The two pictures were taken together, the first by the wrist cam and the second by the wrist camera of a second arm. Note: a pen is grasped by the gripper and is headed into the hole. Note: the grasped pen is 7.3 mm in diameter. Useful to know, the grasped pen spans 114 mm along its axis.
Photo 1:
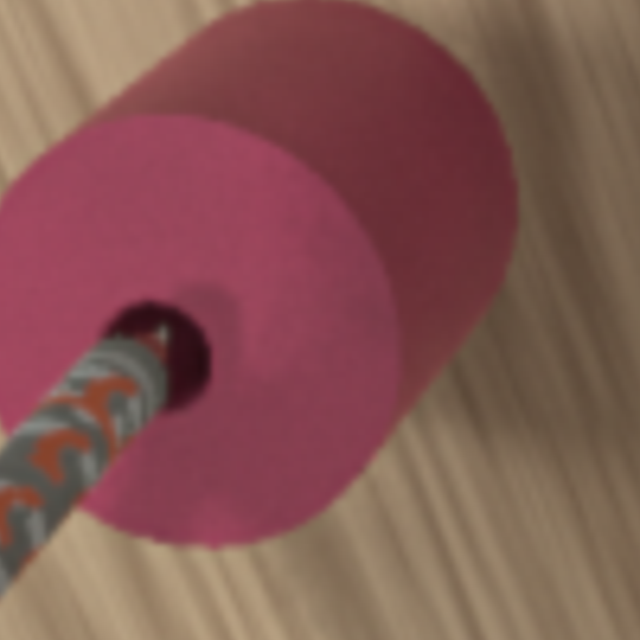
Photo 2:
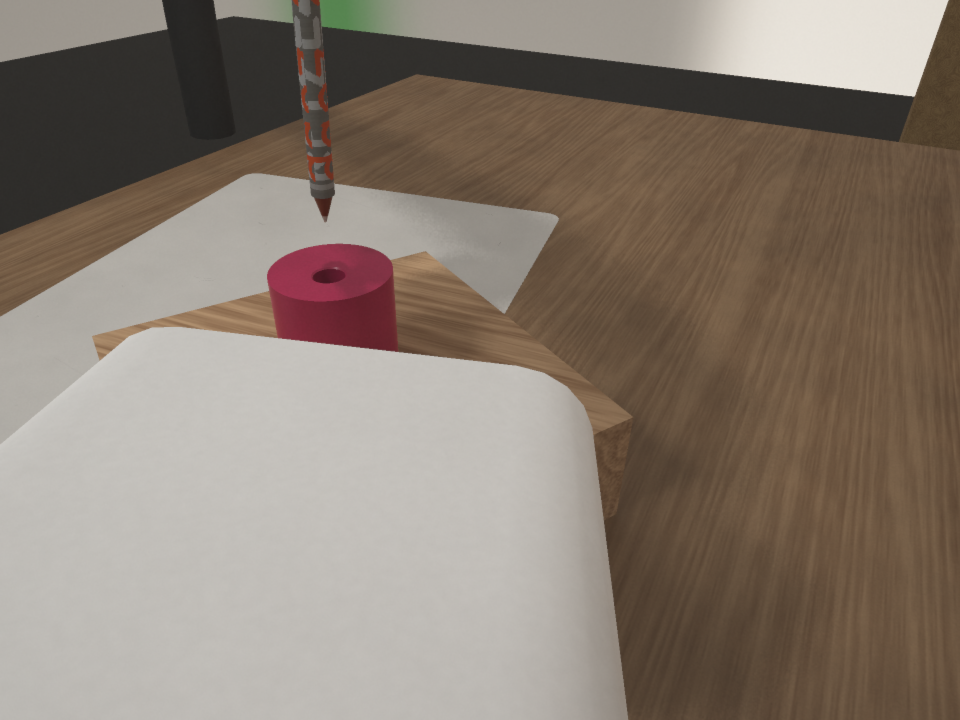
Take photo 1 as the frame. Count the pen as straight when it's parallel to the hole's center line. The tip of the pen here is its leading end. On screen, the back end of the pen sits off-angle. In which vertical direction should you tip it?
Up

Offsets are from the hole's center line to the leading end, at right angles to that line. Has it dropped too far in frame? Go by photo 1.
No

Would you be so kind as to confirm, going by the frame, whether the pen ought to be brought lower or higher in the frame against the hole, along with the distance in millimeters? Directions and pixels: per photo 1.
Lower, 8.1 mm

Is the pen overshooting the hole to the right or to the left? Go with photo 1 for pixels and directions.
right

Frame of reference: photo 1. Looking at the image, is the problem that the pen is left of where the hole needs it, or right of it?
It's right of it.
